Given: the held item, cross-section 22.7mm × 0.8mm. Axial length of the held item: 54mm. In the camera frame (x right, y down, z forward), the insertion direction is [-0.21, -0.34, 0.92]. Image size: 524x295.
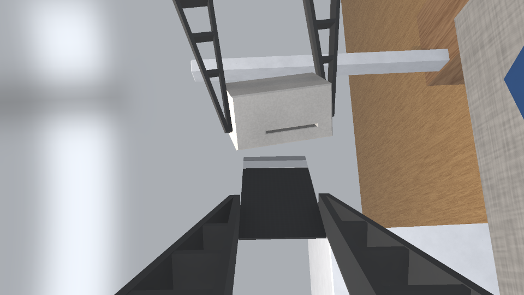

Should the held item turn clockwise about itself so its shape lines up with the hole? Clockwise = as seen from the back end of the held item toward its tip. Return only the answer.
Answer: no

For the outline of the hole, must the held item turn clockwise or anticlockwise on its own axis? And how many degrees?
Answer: 4 degrees anticlockwise

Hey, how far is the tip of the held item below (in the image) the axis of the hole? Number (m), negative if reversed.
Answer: 0.0008

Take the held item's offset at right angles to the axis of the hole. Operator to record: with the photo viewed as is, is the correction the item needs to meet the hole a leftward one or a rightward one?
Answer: Rightward

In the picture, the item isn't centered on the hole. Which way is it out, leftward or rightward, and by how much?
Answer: Leftward, 15.0 mm

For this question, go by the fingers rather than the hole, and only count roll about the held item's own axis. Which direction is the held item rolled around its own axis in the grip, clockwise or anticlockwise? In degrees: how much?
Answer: 0 degrees
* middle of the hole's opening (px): (291, 128)
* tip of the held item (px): (274, 157)
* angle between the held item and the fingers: 12 degrees
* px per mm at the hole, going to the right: 2.2
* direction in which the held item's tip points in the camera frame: [-0.01, -0.37, 0.93]
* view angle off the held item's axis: 23 degrees
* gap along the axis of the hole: 0.0296 m
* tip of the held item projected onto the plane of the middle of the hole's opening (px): (258, 132)
